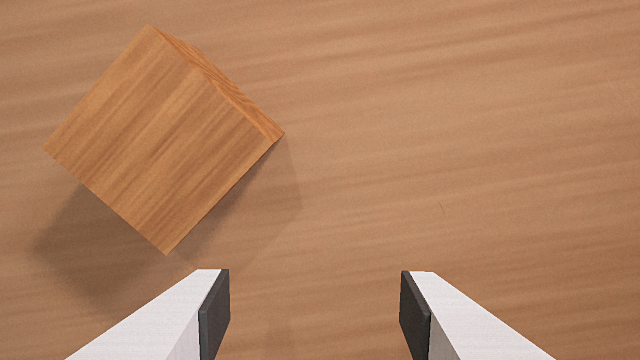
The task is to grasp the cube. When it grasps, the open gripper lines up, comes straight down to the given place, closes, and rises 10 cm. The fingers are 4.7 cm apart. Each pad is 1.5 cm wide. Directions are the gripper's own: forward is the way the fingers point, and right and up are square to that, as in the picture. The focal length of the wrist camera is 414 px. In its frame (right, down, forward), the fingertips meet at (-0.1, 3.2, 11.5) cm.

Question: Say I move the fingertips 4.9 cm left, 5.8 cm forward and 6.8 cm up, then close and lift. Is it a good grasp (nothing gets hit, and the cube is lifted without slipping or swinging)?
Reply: No
